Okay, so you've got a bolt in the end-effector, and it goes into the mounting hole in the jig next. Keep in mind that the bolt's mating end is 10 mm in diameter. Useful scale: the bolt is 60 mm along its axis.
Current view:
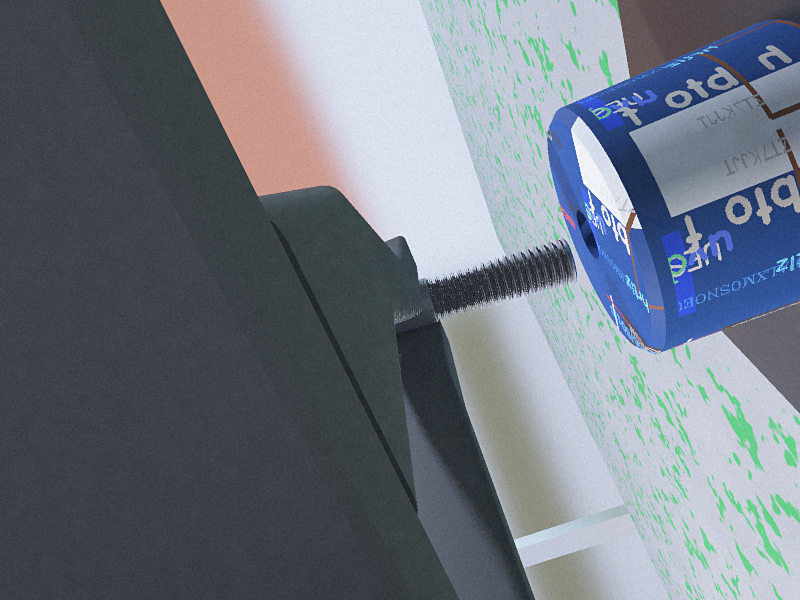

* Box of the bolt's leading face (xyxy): [561, 237, 577, 282]
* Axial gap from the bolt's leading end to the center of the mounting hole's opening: 5.2 mm
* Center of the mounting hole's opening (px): (587, 234)

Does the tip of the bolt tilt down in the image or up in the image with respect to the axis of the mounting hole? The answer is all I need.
Down

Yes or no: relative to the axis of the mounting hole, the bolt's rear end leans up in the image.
Yes
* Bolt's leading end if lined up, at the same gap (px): (562, 244)

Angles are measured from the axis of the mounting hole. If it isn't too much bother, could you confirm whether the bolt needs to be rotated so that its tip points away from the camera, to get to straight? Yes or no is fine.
No
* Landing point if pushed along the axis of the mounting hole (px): (594, 250)

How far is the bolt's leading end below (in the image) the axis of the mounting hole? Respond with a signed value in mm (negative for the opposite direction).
3.5

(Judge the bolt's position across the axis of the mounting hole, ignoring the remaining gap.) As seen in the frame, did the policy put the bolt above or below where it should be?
Below
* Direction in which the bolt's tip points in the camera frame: [0.96, -0.27, -0.11]
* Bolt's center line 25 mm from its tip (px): (450, 294)
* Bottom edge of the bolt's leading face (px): (576, 282)
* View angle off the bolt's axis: 79°
